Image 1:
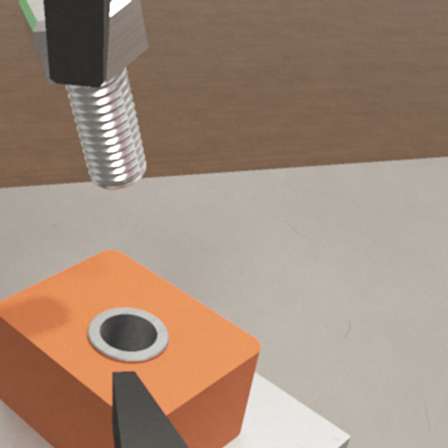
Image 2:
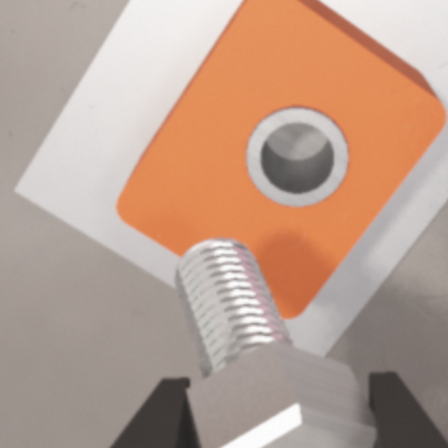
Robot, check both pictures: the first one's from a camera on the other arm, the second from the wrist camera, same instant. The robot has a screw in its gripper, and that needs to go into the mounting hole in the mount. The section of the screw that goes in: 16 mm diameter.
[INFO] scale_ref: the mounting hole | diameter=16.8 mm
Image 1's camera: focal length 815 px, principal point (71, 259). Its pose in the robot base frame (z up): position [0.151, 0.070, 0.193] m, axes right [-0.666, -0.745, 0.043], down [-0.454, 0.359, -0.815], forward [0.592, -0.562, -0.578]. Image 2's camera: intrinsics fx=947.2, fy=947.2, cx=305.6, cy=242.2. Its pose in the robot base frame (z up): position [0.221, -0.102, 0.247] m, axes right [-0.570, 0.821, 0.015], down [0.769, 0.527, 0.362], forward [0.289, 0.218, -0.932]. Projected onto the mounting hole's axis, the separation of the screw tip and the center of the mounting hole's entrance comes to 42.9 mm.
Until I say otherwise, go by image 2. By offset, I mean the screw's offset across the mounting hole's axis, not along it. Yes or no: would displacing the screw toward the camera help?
Yes
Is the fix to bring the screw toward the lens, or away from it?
Toward the lens, 10.8 mm.
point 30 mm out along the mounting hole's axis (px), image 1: (137, 246)
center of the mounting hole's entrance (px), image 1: (128, 332)
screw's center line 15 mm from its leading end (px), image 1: (108, 129)
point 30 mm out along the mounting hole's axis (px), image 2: (298, 201)
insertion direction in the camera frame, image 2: [-0.02, -0.36, 0.93]
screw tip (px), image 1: (118, 171)
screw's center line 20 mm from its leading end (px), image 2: (239, 336)
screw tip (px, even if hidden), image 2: (215, 271)
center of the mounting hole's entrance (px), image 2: (297, 158)
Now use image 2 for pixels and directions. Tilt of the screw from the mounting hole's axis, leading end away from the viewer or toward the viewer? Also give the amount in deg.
10 degrees toward
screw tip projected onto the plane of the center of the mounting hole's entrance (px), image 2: (229, 198)
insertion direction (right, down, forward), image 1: [-0.04, 0.82, 0.58]
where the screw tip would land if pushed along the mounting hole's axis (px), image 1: (107, 294)
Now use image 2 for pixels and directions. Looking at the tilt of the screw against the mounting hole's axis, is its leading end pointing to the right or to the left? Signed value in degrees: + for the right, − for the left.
-16
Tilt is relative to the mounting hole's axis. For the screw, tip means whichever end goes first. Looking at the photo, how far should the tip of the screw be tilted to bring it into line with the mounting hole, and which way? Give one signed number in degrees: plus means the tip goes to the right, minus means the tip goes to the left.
16°
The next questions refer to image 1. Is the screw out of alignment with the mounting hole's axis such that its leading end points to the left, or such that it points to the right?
right
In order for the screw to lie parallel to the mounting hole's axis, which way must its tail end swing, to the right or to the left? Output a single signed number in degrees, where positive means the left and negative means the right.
-13
